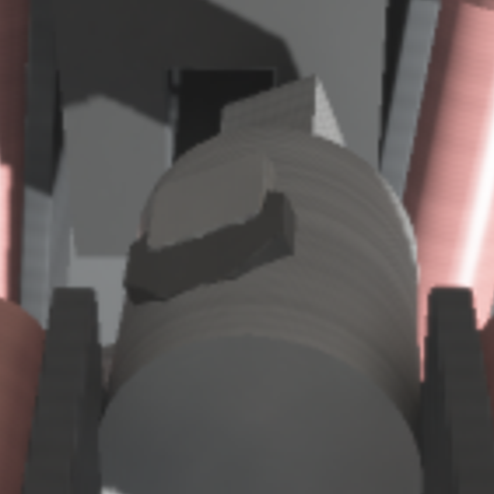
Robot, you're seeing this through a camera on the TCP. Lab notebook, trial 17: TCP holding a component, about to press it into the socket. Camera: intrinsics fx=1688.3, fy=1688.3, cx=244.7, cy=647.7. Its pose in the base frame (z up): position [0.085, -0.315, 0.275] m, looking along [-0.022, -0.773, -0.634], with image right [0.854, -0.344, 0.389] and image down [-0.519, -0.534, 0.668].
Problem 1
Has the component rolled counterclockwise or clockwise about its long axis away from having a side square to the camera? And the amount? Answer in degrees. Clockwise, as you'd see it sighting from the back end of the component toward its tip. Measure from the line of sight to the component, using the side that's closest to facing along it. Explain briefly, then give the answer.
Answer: Across its tip, its midline runs from [242, 147] to [334, 115]
Square to the camera, that would run from [239, 127] to [337, 135]
So it's rolled about 26° counterclockwise
Answer: 26 degrees counterclockwise
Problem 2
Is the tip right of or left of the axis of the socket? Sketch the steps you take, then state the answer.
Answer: Tip at [288, 131], socket at [221, 120]
Gap along the axis ≈ 2.0 mm
Pushed straight in, it lands at [288, 116]
Its miss has a component of 67.3 px right
Scale that way ≈ 14.93 px/mm
Offset = 67.3 / 14.93 = 4.5 mm
Answer: right
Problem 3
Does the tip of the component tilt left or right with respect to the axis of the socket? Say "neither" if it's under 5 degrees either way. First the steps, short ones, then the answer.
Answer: Tip at [288, 131]
30 mm back along its center line: [264, 404]
If it were straight, that would be at [280, 405]
The difference has a component of 15.4 px left
At about 18.7 px/mm, that's 15.4 / 18.7 = 0.8 mm
Its back end leans asin(0.8 / 30) = 2° that way, so its tip points right
Answer: neither
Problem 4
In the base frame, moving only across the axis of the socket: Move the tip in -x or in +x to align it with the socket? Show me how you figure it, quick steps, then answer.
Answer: Move right ≈ -4.5 mm, along [0.82, -0.39, 0.42]
Move away from the camera ≈ 0.6 mm, along [-0.43, -0.90, 0.00]
x: -4.5 × 0.82 + 0.6 × -0.43 = -3.9 mm
Answer: -x
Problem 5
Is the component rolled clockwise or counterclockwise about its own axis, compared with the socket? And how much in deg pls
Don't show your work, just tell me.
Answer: 22 degrees counterclockwise
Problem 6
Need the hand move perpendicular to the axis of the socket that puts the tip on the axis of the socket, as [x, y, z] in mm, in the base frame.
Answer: [-3.9, 1.2, -1.9]
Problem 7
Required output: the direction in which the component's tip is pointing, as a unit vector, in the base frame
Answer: [0.40, -0.19, -0.90]
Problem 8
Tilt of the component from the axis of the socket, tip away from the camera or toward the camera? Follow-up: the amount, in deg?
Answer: 0 degrees
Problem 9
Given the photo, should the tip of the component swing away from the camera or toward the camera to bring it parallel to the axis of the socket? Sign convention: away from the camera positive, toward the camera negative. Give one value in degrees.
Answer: 0
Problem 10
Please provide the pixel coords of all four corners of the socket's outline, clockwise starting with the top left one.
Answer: [167, 71], [272, 72], [272, 167], [171, 166]
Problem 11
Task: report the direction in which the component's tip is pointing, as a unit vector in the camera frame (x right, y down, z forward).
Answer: [0.06, -0.70, 0.71]
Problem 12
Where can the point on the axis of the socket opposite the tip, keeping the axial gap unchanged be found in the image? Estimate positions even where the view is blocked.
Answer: [219, 134]
